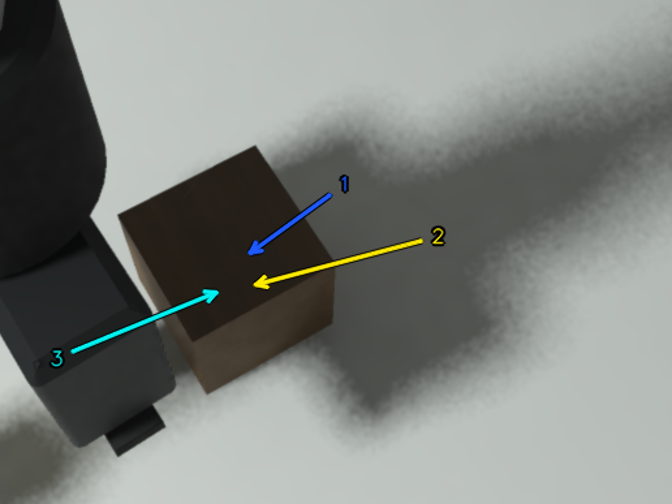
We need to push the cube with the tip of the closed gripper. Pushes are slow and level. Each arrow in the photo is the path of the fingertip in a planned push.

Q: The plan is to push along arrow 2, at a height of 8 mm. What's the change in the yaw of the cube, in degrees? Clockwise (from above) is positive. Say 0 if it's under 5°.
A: 0
